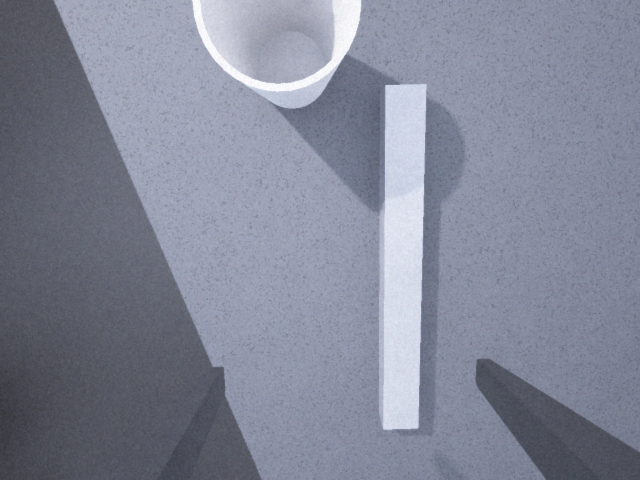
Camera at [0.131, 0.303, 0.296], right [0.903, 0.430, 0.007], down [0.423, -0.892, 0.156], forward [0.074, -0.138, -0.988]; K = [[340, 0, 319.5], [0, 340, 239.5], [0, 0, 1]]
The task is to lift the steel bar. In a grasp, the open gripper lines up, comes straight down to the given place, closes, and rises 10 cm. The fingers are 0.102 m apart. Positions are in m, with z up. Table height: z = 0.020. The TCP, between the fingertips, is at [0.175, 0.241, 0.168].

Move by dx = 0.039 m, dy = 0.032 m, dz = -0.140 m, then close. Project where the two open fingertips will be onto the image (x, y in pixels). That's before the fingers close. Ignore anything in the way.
[331, 267] and [457, 264]

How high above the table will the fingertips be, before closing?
0.008 m

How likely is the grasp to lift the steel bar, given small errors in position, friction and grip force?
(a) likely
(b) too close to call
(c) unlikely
a

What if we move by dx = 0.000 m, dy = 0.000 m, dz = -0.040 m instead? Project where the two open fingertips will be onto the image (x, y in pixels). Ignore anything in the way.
[245, 335] and [441, 330]

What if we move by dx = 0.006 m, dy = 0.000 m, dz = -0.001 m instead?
[237, 382] and [486, 374]

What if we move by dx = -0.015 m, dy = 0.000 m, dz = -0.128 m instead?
[250, 278] and [382, 274]

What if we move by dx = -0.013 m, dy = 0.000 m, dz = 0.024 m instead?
[170, 403] and [476, 394]
